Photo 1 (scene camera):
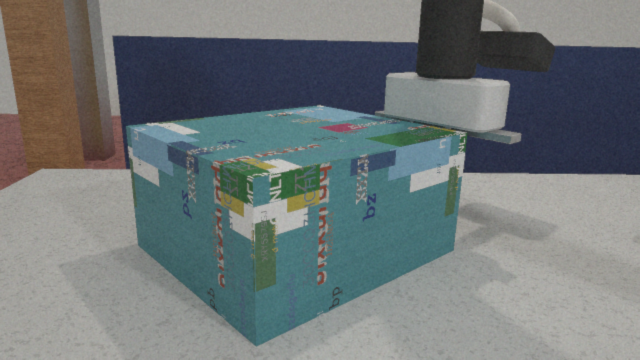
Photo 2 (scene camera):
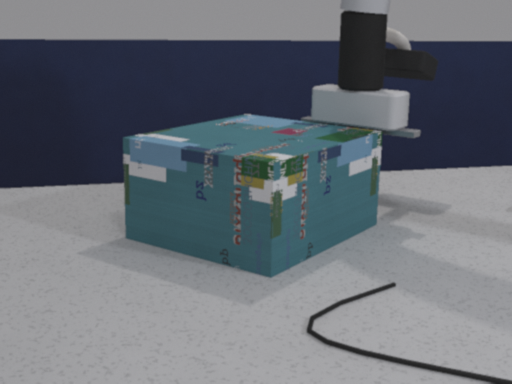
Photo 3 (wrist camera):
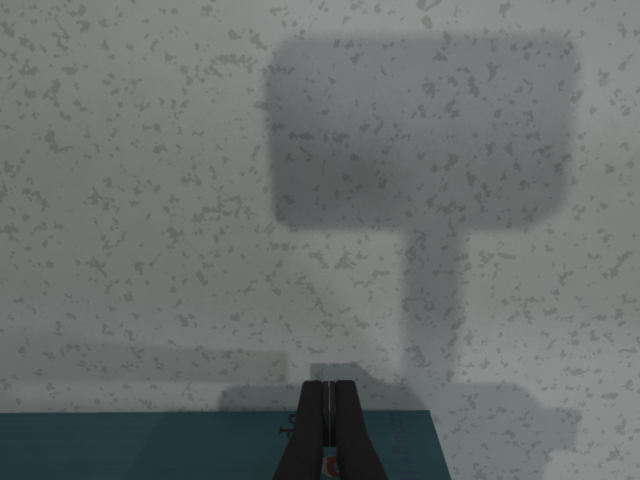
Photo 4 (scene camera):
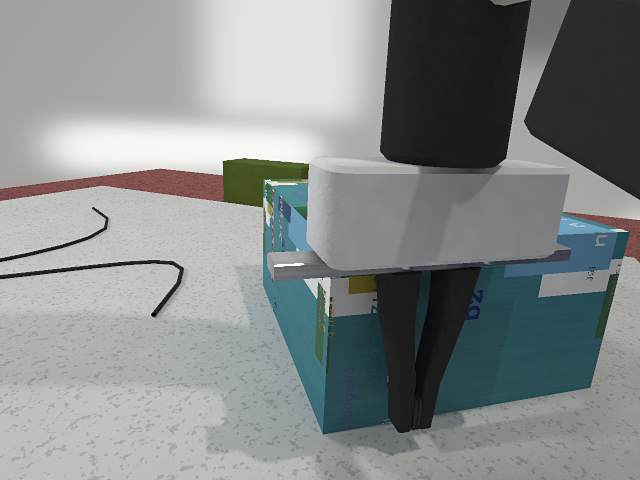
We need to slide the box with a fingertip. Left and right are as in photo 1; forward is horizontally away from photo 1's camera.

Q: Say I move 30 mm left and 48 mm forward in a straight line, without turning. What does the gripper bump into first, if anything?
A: Nothing
